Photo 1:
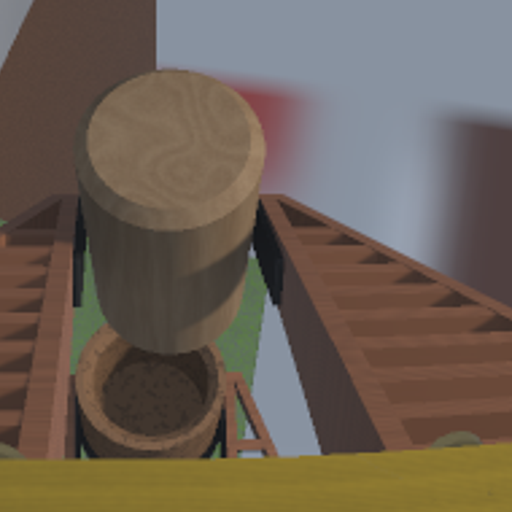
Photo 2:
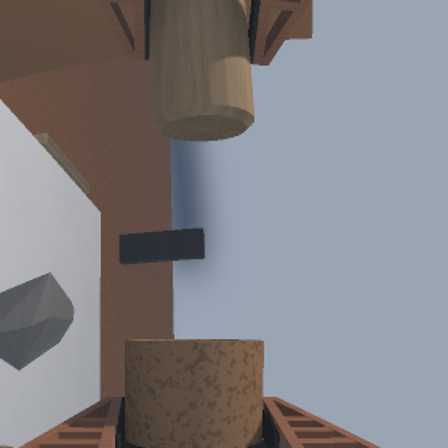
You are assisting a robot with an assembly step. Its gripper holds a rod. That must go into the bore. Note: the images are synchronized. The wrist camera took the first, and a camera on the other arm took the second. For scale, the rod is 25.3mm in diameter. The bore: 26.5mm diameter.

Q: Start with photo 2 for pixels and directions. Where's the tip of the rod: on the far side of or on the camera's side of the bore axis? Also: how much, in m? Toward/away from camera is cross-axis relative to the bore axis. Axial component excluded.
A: camera's side, 0.0035 m
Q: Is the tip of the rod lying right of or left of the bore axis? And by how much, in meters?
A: right, 0.0027 m
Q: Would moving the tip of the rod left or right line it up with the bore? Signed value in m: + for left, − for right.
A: 0.0027
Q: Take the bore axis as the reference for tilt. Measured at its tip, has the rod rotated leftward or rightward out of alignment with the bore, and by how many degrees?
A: Rightward, 2°
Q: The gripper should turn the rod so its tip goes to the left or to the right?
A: So the tip goes to the left.
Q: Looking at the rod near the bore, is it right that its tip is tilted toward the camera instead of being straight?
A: No
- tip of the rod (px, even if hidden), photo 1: (169, 290)
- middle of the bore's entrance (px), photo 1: (151, 377)
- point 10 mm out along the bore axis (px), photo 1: (151, 361)
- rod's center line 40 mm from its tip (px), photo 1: (169, 171)
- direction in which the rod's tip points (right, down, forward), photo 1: [0.04, 0.51, 0.86]
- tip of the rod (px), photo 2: (203, 129)
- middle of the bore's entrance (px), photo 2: (194, 339)
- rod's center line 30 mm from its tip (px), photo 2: (198, 25)
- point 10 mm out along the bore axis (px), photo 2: (194, 299)
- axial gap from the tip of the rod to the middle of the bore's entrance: 0.0527 m
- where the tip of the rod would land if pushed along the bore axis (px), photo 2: (205, 340)
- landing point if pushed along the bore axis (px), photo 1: (162, 393)
